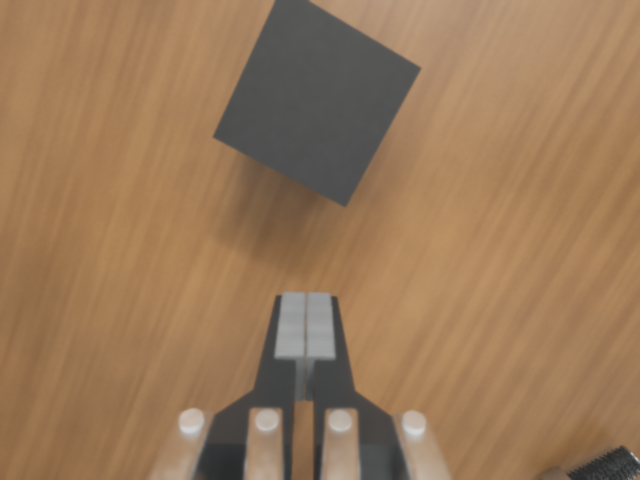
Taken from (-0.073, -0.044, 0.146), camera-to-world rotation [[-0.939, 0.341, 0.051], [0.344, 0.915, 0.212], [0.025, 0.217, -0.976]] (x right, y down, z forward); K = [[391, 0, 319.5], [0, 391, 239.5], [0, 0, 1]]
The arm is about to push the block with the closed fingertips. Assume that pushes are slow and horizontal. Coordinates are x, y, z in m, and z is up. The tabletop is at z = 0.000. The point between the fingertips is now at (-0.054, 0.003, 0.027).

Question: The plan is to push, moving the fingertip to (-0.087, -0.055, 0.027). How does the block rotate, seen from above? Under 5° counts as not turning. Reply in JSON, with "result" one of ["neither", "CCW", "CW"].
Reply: {"result": "CCW"}
